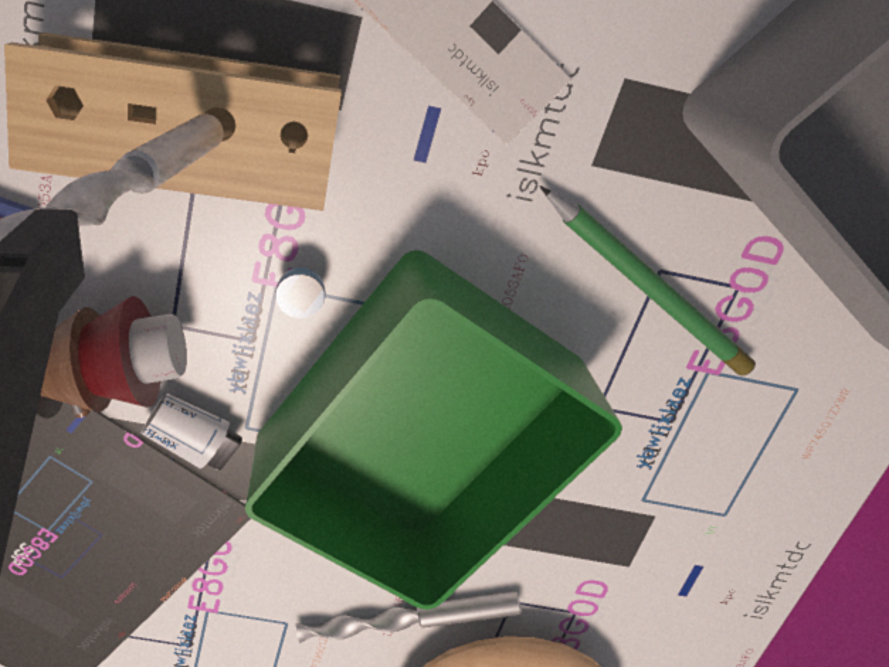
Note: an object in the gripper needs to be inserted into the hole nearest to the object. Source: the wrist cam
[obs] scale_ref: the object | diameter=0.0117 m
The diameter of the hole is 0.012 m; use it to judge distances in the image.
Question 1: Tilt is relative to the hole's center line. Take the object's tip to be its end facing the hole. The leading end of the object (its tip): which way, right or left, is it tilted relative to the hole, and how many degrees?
Right, 10.9°
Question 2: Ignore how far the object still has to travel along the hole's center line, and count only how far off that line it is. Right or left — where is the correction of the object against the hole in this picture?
Right
